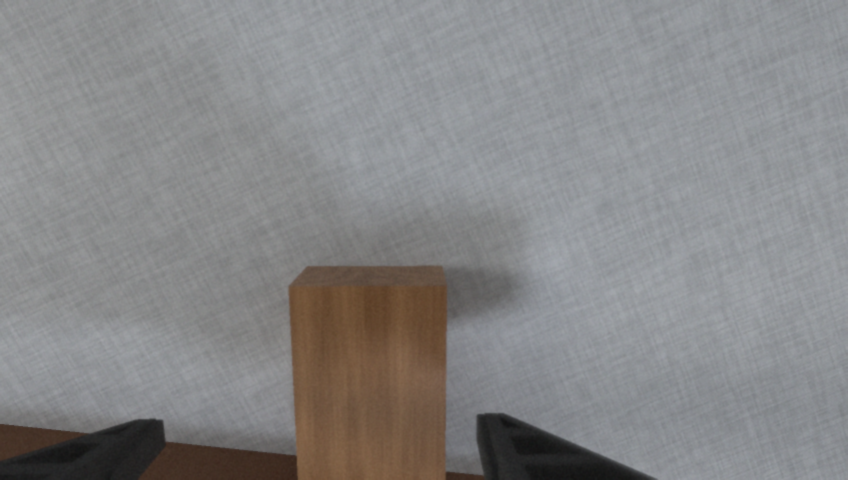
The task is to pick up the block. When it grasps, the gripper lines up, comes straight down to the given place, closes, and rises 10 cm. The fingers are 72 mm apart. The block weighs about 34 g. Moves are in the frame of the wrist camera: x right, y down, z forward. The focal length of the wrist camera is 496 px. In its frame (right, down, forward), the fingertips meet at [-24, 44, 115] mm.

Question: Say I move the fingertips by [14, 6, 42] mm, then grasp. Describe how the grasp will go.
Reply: It's held firmly, and lifts cleanly.

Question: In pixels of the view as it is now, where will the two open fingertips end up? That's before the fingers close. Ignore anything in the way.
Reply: [278, 400] and [505, 397]

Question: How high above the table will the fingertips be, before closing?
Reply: 5 mm

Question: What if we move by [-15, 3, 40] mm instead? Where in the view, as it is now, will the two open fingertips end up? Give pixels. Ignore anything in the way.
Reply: [184, 392] and [414, 389]

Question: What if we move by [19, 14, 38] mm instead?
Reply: [292, 430] and [525, 426]
